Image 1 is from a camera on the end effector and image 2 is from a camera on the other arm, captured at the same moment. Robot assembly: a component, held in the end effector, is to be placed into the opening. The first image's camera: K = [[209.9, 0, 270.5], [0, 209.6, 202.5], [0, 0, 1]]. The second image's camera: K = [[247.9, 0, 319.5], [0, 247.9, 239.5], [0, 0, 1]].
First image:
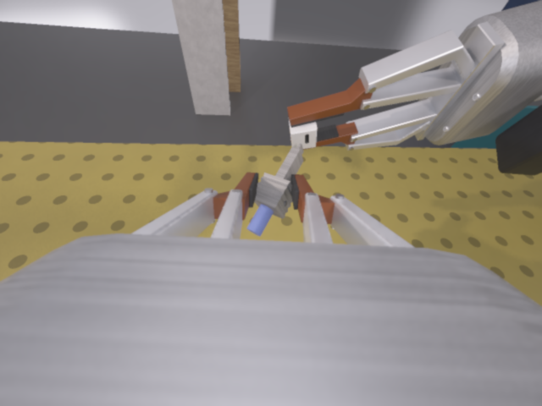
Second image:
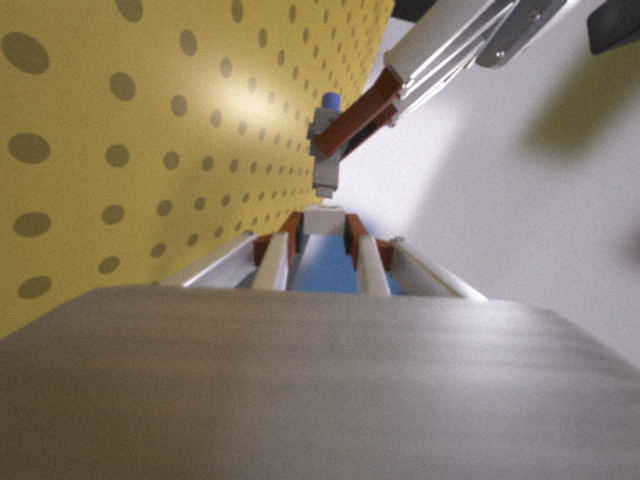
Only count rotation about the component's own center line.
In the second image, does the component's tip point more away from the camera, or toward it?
Toward
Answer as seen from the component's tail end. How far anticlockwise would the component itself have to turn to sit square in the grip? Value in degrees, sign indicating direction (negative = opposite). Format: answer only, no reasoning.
-19.1
